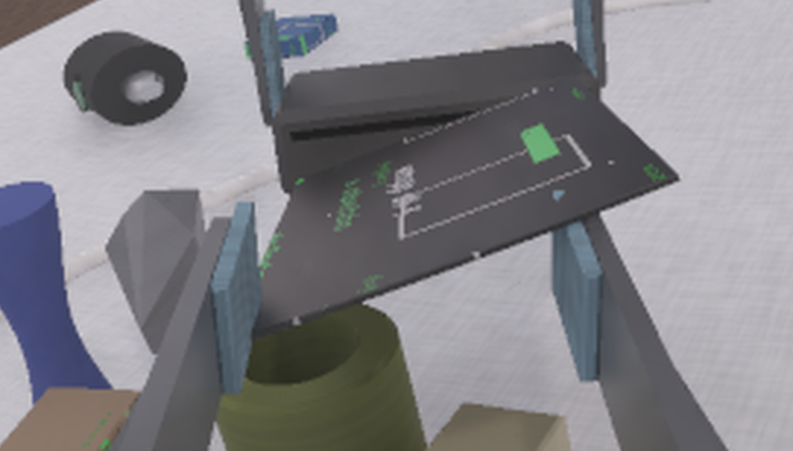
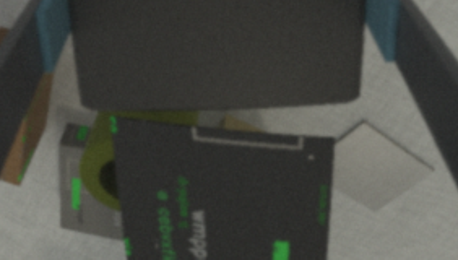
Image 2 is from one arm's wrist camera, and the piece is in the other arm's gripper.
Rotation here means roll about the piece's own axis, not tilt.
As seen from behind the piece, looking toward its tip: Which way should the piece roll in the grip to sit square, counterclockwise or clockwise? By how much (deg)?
Clockwise, 19 deg

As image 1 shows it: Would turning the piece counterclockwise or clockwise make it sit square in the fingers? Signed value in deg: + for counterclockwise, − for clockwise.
-19

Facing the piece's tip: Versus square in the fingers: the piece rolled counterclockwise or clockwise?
Clockwise

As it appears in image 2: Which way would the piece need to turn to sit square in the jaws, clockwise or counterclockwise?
Counterclockwise
